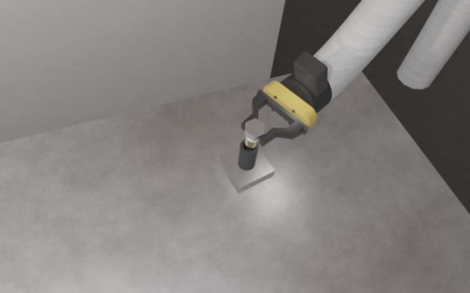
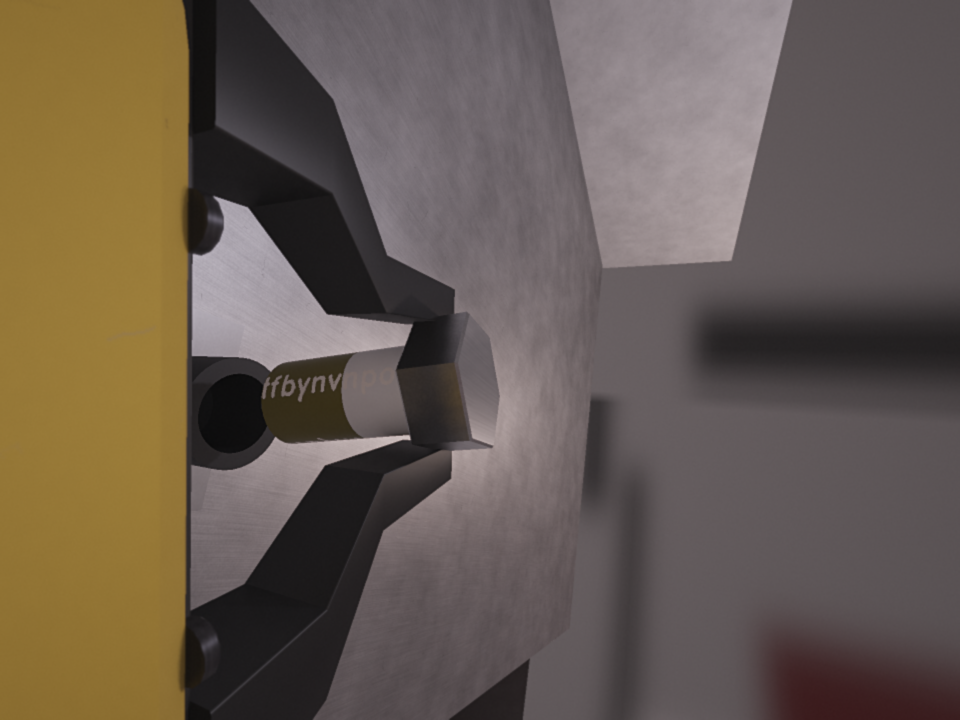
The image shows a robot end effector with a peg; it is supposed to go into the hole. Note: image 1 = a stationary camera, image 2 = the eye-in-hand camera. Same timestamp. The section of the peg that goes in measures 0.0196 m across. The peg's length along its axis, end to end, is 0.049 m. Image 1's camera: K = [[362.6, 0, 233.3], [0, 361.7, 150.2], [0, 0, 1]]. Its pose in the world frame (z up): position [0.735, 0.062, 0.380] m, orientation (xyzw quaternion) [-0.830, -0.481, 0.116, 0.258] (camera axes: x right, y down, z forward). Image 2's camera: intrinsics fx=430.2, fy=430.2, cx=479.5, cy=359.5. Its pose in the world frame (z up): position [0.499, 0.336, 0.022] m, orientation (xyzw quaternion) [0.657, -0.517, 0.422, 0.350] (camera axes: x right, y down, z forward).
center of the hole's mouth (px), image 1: (249, 146)
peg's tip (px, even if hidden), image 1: (251, 142)
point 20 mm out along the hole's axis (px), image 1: (250, 138)
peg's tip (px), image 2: (286, 403)
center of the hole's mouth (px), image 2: (237, 413)
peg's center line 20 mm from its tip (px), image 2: (359, 395)
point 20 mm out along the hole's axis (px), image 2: (296, 419)
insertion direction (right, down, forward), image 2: [-0.92, -0.02, 0.40]
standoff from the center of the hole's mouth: 15 mm
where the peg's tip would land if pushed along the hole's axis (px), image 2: (241, 399)
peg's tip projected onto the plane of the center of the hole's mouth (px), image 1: (250, 147)

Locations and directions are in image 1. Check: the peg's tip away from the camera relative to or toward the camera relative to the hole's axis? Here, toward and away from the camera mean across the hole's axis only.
toward

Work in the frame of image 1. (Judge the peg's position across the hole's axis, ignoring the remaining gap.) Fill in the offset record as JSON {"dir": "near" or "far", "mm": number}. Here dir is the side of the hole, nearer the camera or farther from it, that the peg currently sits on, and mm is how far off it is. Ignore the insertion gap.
{"dir": "near", "mm": 3}

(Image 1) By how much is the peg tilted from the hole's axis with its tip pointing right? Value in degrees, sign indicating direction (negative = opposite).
-2

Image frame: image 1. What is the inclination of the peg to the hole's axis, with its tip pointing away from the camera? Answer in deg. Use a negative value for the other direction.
+11

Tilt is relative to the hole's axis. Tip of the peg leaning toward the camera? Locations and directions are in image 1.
No

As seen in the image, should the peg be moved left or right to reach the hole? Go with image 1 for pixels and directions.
Left

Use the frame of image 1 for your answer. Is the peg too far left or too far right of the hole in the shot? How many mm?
Right, 2 mm

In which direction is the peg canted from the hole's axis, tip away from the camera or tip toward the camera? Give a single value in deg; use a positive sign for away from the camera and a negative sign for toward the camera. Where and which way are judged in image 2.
-6

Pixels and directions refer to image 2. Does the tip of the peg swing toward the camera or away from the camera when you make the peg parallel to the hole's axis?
away
